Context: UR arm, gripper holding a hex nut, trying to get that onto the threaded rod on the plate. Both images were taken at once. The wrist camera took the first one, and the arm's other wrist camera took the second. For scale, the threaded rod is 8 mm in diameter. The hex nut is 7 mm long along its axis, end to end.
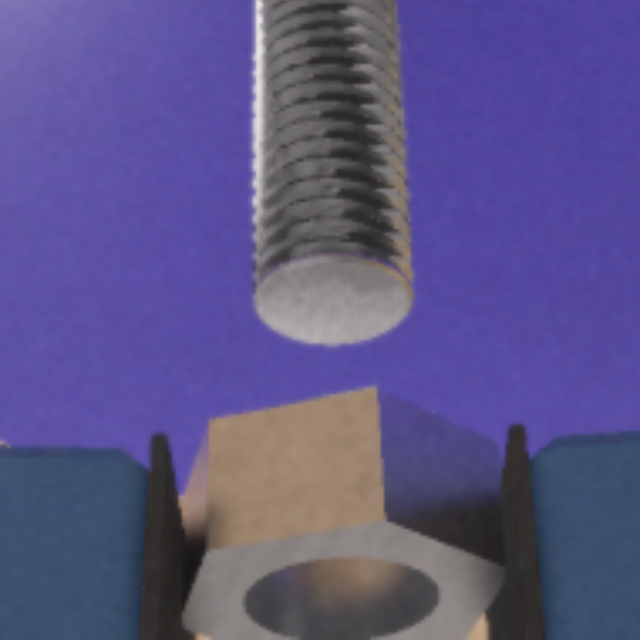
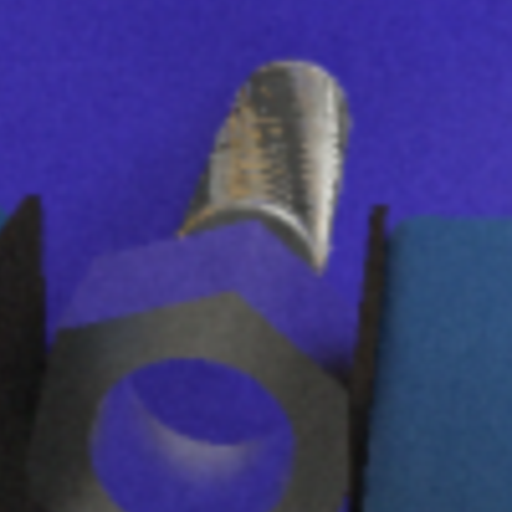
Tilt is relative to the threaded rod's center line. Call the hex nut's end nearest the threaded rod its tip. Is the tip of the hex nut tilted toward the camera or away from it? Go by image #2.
toward
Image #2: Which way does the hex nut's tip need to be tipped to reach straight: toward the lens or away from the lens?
Away from the lens, by 3°.
